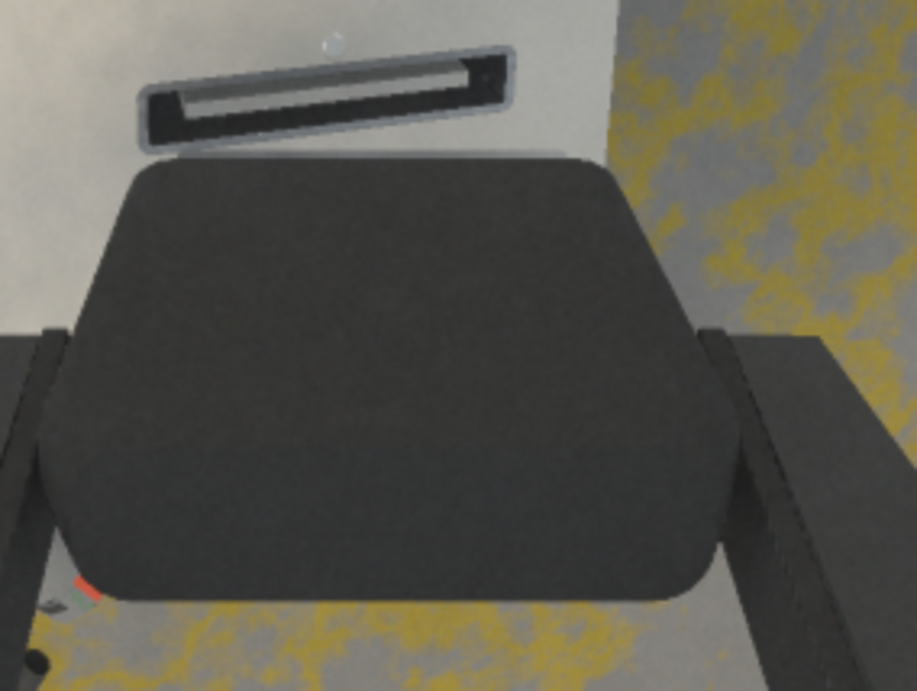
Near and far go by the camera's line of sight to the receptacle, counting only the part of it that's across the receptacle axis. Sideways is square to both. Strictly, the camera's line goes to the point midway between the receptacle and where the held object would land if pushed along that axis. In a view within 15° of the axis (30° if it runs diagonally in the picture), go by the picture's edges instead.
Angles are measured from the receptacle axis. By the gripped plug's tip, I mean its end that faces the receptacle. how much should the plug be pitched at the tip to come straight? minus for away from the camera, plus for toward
+15°

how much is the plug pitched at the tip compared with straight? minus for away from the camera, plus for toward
-15°

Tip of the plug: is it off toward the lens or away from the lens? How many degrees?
Away from the lens, 15°

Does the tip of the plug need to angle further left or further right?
Further left

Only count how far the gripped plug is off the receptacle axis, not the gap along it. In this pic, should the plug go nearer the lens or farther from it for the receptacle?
Nearer
